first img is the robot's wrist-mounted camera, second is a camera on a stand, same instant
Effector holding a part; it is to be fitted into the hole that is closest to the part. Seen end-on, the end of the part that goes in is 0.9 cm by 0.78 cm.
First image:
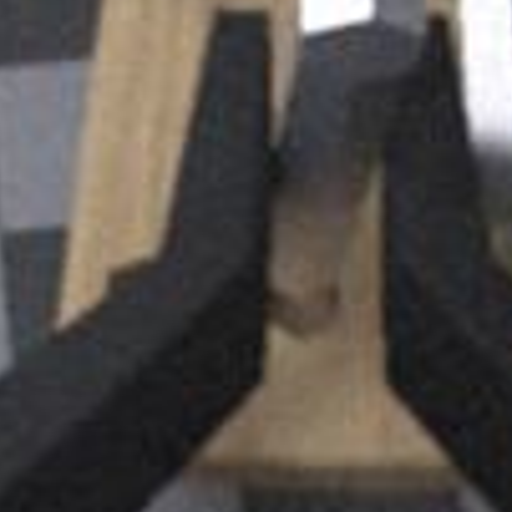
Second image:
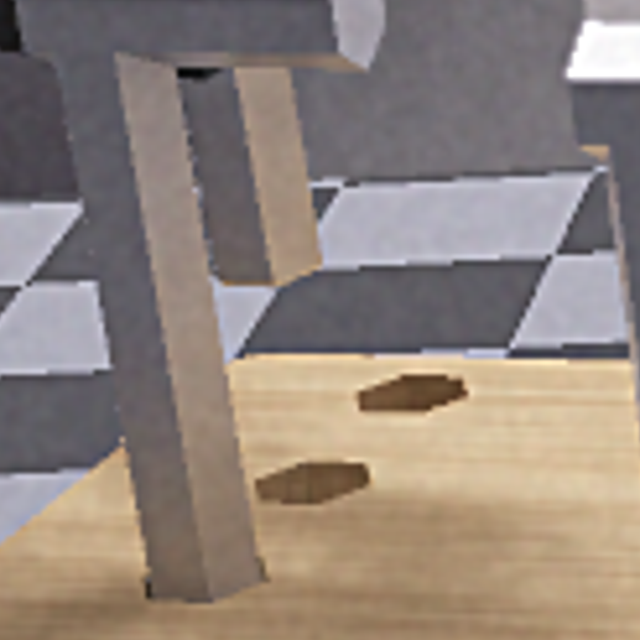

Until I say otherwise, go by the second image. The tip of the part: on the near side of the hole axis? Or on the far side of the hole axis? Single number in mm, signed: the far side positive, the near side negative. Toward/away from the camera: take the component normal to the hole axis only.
0
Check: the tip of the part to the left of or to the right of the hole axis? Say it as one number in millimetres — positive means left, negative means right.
1
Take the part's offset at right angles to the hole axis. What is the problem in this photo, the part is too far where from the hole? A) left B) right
A
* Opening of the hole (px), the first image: (301, 302)
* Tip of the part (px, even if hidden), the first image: (300, 263)
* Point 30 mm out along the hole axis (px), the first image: (298, 216)
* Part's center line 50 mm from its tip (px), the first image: (354, 24)
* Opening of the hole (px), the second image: (313, 482)
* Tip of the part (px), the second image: (268, 267)
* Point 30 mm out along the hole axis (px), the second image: (251, 105)
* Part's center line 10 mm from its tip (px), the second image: (246, 144)
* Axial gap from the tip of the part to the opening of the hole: 17 mm
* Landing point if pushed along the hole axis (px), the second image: (304, 482)
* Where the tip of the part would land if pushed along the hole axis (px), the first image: (302, 308)
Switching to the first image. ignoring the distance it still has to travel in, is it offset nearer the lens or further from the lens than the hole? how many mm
nearer the lens, 1 mm
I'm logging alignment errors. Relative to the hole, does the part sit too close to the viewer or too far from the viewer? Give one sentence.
It sits too close to the viewer.
